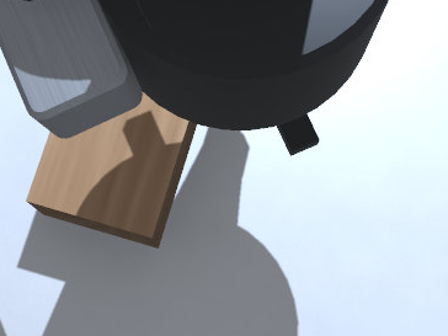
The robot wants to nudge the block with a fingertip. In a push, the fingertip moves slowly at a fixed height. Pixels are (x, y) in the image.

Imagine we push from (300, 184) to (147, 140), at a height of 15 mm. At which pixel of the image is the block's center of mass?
(118, 155)

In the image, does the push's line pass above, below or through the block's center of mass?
Above it

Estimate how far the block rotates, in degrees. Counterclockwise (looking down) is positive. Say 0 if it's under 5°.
22
